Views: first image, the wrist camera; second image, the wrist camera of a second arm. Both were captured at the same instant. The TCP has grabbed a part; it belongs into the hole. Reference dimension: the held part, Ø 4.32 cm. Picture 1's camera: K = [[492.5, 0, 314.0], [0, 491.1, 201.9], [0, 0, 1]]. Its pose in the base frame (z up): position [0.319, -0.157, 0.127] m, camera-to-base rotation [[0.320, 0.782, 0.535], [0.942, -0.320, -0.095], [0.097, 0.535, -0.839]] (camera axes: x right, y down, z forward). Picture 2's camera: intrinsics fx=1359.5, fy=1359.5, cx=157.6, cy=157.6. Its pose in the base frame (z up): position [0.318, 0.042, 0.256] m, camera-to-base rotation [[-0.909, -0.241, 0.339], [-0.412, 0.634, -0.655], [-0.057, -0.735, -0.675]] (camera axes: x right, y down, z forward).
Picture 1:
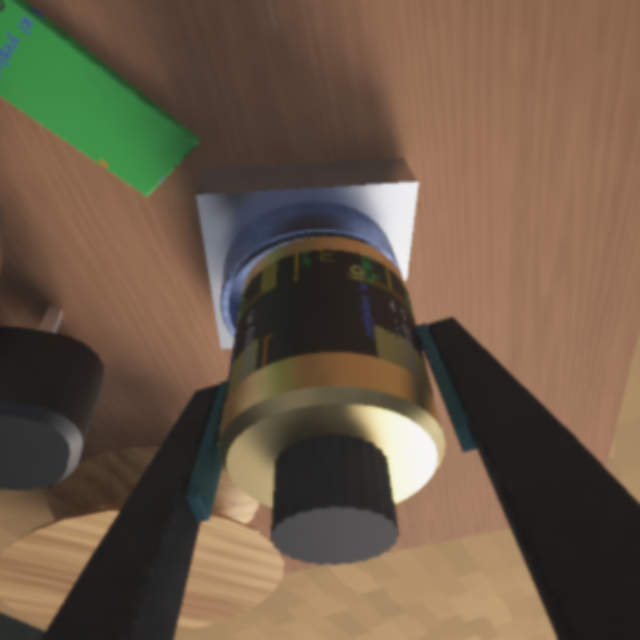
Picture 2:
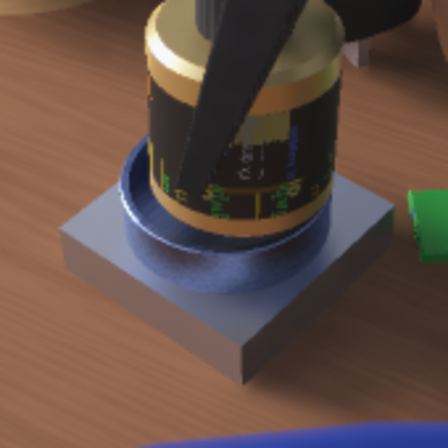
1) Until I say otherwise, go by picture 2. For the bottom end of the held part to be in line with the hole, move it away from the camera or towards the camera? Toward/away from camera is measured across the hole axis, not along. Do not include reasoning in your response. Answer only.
away

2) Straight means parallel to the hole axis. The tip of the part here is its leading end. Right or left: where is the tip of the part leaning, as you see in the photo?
left

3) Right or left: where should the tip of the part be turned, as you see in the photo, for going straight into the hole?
right

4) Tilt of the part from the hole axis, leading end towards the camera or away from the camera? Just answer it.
towards

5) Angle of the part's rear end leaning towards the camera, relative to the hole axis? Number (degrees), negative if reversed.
-4.4
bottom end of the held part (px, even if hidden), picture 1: (324, 296)
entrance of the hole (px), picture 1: (314, 305)
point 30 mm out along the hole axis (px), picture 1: (327, 400)
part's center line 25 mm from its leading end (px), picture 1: (327, 377)
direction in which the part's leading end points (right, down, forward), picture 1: [-0.02, -0.56, 0.83]
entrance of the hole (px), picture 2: (225, 176)
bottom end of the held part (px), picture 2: (241, 182)
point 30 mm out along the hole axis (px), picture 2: (222, 81)
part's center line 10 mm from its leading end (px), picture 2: (242, 148)
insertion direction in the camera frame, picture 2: [0.06, 0.74, 0.68]
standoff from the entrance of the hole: 4 mm
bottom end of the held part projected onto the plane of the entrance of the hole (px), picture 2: (241, 194)
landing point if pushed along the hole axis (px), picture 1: (322, 286)

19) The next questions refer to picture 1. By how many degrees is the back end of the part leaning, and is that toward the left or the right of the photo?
4.8°, toward the left.

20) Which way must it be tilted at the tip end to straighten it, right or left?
left

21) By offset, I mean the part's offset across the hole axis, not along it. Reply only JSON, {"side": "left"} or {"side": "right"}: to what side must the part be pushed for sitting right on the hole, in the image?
{"side": "left"}

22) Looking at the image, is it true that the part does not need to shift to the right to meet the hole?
Yes
